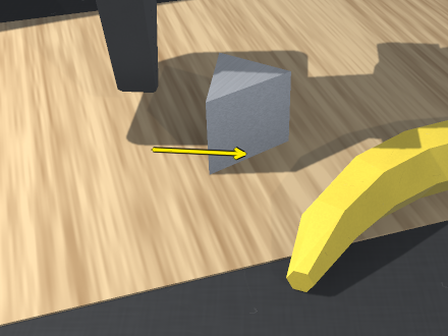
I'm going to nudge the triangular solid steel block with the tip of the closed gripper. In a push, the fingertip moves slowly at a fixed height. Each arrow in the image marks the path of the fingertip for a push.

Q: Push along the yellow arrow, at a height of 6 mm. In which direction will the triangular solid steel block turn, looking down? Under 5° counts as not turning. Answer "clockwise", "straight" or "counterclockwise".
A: counterclockwise
